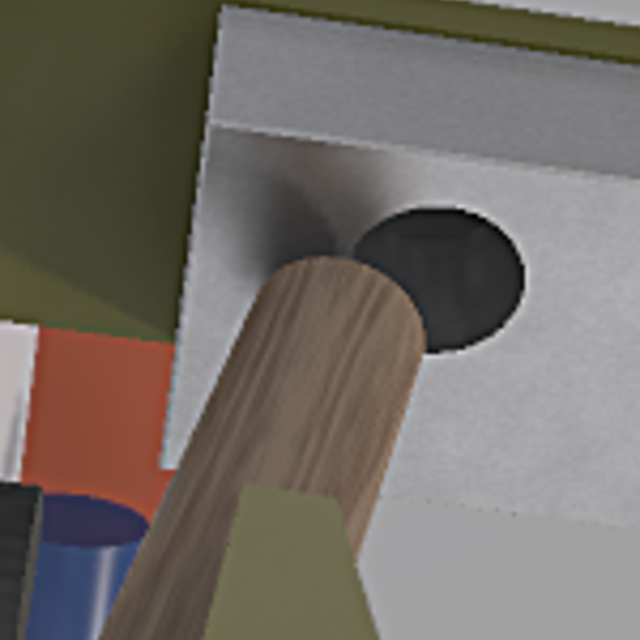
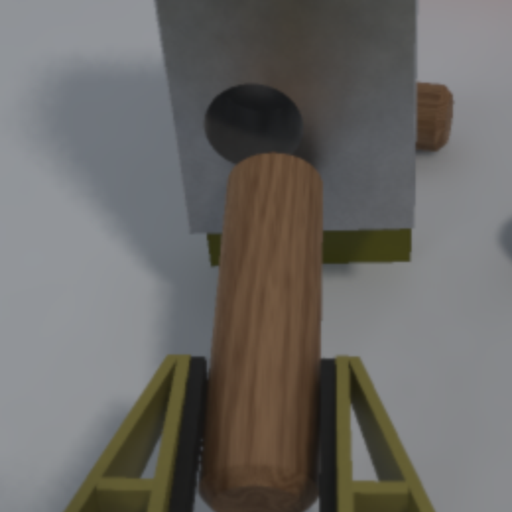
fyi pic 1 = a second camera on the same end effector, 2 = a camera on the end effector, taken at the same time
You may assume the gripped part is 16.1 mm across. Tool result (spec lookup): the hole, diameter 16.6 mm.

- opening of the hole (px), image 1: (434, 281)
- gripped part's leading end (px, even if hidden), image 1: (341, 320)
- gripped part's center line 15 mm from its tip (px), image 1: (303, 418)
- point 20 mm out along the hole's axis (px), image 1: (440, 420)
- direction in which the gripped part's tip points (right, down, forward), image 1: [0.21, -0.54, 0.81]
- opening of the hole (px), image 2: (253, 127)
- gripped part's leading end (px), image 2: (275, 177)
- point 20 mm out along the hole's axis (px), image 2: (245, 197)
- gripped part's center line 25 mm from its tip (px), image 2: (269, 297)
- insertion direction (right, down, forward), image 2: [0.02, -0.60, 0.80]
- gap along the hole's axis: 3.4 mm
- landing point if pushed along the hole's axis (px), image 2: (276, 166)
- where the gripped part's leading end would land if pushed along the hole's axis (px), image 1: (342, 298)
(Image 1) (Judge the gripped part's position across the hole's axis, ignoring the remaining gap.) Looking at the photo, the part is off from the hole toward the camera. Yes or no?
No
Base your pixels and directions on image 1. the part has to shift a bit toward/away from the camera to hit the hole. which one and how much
toward, 1.8 mm
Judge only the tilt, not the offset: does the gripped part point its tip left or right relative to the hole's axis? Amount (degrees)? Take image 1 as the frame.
11.6° right
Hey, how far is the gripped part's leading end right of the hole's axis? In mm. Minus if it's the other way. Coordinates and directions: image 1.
-8.5
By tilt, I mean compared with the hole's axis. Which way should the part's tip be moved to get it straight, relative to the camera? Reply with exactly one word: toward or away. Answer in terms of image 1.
toward
